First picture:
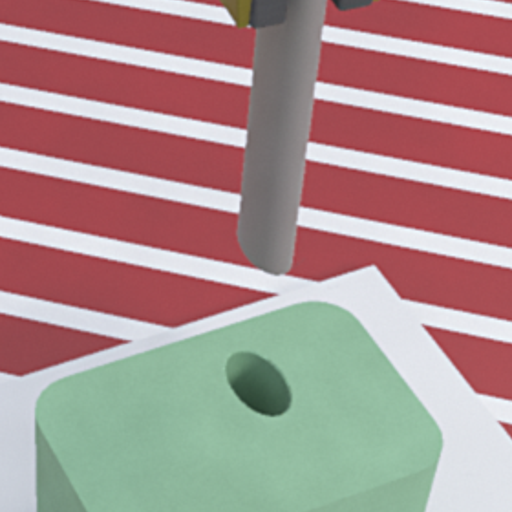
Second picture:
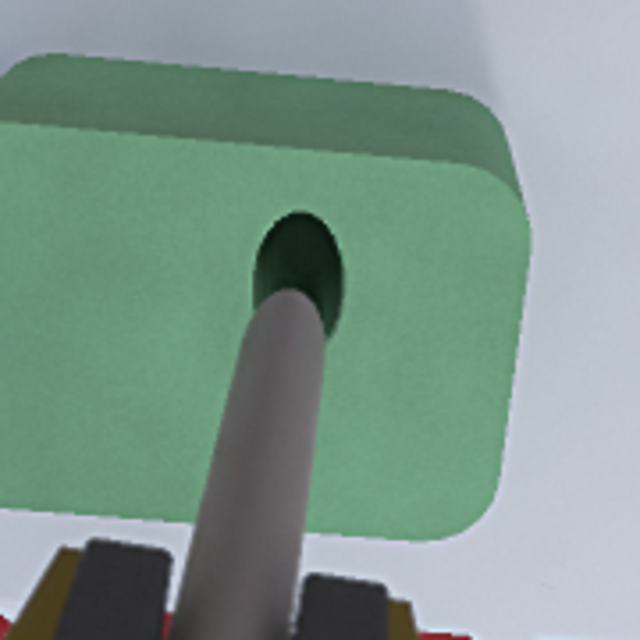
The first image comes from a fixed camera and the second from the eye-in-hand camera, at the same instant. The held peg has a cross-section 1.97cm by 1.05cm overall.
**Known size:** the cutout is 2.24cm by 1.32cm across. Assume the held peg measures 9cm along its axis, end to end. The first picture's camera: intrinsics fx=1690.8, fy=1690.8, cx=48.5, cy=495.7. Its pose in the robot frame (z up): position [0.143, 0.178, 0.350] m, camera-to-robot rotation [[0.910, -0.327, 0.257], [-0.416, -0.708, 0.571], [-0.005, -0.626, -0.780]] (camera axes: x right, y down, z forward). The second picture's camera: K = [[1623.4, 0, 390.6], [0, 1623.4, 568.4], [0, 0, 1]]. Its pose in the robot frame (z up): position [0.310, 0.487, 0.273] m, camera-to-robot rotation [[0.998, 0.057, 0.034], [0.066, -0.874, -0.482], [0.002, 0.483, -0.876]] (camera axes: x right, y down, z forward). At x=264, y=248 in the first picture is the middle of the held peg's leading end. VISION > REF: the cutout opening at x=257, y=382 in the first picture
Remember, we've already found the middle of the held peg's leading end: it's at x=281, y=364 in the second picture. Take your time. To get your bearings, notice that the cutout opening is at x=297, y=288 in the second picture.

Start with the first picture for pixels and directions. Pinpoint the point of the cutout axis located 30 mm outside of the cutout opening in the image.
x=269, y=292
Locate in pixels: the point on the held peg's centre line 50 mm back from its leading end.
x=285, y=64
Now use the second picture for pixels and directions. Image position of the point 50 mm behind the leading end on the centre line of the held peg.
x=243, y=563
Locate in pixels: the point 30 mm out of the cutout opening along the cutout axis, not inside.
x=285, y=366
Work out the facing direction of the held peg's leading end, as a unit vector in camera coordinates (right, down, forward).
[0.01, -0.48, 0.88]
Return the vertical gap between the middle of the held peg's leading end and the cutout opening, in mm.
40 mm
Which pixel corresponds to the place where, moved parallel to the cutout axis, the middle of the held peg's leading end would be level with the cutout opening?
x=297, y=259
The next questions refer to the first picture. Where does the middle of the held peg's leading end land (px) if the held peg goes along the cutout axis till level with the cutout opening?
x=248, y=370
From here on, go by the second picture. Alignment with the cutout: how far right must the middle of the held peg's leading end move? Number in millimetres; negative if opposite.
+1
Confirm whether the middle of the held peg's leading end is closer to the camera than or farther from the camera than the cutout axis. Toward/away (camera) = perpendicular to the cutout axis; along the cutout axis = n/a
closer
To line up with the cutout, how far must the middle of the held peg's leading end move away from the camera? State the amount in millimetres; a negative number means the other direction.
+4
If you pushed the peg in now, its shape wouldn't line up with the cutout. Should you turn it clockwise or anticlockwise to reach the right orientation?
Turn it anticlockwise.
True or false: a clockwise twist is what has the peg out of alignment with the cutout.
True
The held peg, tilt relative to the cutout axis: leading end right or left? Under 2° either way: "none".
none
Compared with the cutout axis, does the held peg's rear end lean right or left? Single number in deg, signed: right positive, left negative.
-0.7
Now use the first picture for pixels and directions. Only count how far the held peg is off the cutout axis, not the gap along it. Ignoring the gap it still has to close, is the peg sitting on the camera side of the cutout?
No
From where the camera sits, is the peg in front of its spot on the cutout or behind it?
behind
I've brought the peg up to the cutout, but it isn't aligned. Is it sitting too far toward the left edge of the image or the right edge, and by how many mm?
The left edge, 3 mm
